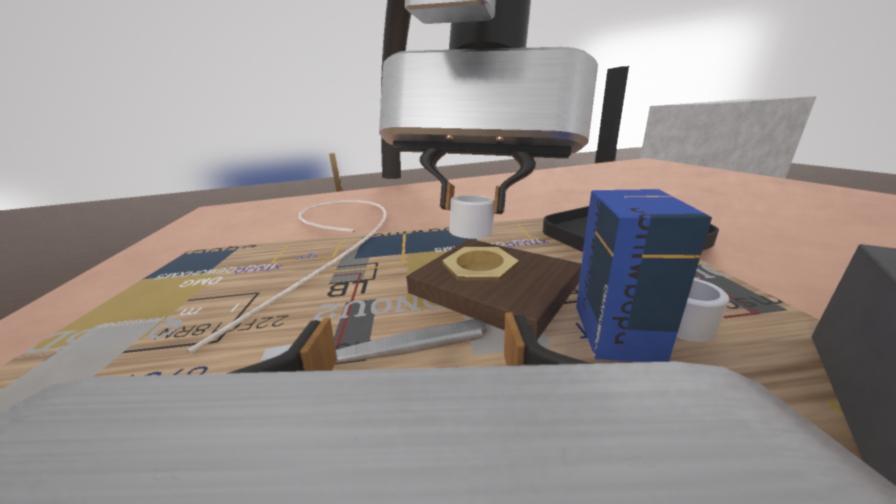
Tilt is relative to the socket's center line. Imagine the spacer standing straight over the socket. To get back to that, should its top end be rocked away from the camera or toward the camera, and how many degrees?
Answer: Toward the camera, 4 degrees.
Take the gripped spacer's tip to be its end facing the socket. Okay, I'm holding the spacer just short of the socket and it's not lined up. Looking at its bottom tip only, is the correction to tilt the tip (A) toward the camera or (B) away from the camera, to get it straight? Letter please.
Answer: B
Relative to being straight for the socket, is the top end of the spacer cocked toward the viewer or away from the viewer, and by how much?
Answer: Away from the viewer, 4°
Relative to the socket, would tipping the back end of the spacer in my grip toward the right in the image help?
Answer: No
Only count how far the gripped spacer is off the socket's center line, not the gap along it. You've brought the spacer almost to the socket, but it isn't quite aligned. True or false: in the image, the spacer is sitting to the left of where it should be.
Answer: True
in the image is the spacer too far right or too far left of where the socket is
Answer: too far left
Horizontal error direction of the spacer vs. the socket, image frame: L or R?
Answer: L
